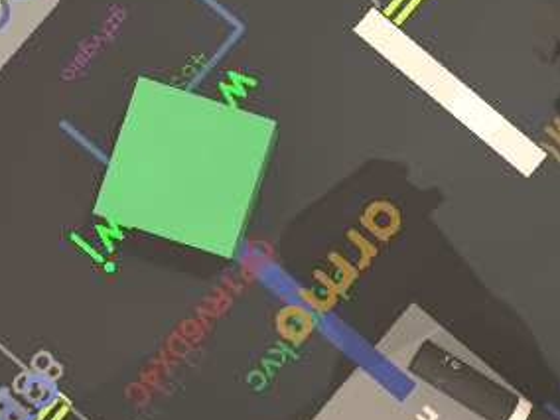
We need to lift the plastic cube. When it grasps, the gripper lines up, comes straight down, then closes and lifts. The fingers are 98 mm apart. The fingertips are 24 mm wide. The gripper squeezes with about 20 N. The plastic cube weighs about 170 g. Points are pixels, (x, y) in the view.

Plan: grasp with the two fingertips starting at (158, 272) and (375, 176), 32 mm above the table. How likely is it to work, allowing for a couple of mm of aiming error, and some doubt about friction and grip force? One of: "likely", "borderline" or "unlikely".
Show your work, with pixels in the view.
Way in: clear.
The fingers overlap it by 26 mm from their tips.
They meet a corner or a slope.
That's too steep for friction to hold.
Answer: unlikely
